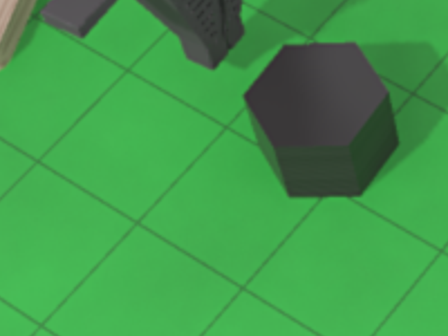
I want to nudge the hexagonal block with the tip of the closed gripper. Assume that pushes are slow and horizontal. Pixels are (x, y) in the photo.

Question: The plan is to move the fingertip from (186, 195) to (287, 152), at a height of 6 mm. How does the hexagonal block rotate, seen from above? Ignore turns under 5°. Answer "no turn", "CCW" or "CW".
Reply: no turn

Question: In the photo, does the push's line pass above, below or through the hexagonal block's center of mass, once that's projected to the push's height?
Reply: Through it
